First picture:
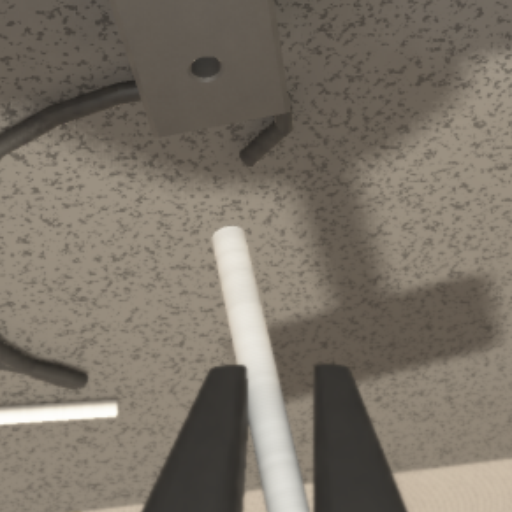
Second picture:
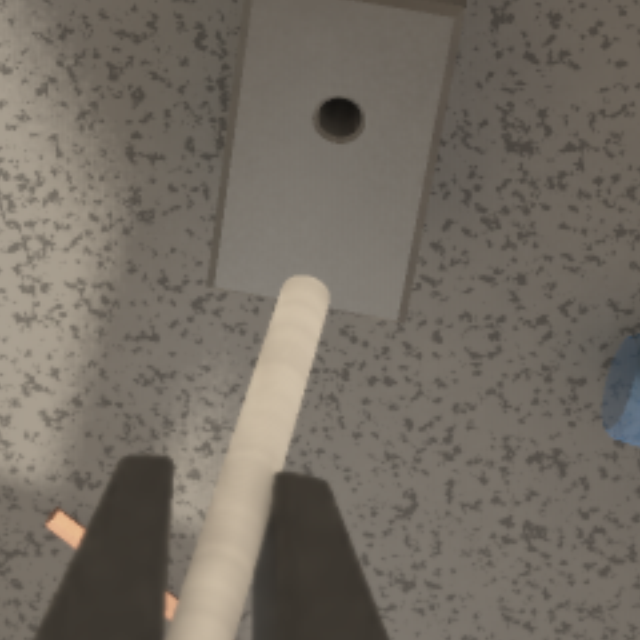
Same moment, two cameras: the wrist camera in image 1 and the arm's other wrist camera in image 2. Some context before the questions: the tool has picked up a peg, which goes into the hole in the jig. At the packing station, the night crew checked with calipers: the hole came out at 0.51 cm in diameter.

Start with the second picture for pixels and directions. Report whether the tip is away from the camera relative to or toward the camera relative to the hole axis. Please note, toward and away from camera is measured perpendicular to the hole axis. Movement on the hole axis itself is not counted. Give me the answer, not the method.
away
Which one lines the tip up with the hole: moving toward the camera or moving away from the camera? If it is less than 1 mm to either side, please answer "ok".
toward
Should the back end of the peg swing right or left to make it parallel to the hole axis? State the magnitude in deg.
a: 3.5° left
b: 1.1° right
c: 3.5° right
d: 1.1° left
c
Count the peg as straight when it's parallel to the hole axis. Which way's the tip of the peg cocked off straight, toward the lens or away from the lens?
Toward
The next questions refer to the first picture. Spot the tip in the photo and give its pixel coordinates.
(228, 236)
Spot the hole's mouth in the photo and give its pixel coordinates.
(206, 69)
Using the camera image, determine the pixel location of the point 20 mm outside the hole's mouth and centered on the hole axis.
(219, 163)
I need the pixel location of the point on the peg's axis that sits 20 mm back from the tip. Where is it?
(255, 360)
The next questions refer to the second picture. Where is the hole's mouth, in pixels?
(339, 119)
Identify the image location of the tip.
(305, 295)
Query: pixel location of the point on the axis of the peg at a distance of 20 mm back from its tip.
(260, 440)
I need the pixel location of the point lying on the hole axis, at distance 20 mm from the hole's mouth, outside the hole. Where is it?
(321, 206)
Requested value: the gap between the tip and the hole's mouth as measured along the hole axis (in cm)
3.43 cm
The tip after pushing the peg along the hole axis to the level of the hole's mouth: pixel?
(338, 131)
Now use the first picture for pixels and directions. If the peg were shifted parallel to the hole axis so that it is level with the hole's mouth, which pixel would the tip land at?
(203, 63)
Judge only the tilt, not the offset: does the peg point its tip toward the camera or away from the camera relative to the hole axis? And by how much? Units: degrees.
away, 4.0°
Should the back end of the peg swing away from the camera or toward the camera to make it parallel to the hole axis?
away
